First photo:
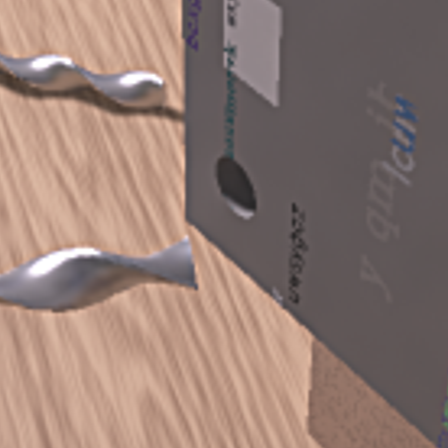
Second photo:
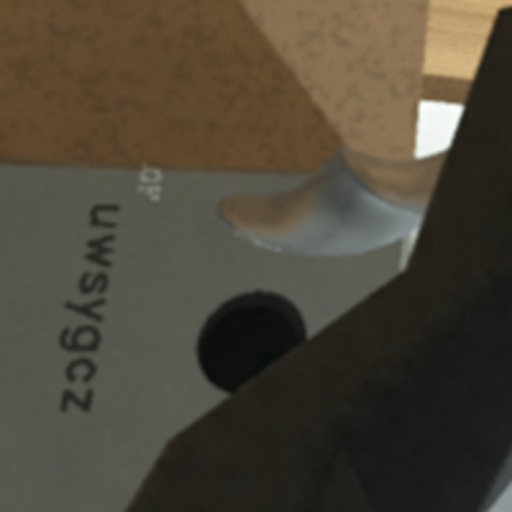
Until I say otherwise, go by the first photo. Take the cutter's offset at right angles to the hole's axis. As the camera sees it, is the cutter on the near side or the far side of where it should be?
the far side
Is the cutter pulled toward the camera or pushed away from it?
pushed
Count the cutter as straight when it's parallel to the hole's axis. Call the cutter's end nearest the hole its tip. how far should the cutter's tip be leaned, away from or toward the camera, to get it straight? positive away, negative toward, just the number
+20°
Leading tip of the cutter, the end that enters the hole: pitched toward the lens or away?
Toward the lens
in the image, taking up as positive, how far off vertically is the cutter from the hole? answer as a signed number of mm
-7.7 mm
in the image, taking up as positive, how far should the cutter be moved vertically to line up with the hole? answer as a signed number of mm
+7.7 mm
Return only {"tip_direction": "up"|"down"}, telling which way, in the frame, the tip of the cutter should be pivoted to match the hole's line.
{"tip_direction": "up"}
